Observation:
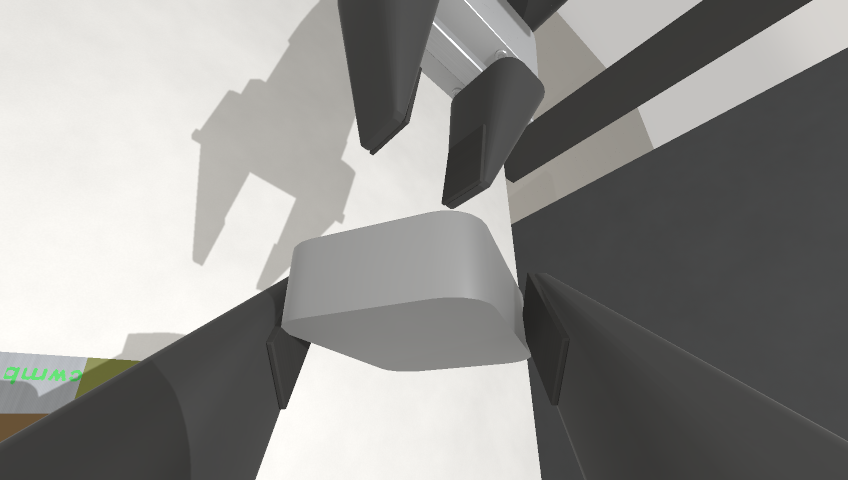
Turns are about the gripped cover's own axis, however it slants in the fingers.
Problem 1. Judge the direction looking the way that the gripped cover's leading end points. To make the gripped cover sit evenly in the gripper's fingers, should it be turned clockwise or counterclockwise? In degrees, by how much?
clockwise, 22 deg
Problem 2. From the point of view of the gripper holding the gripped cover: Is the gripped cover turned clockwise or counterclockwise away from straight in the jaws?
counterclockwise
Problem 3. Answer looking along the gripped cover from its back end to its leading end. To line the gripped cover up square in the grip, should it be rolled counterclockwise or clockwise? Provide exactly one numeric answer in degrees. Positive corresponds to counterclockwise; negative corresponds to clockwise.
-22
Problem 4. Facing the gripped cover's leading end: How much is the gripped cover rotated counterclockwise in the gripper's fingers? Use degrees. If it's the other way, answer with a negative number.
-22
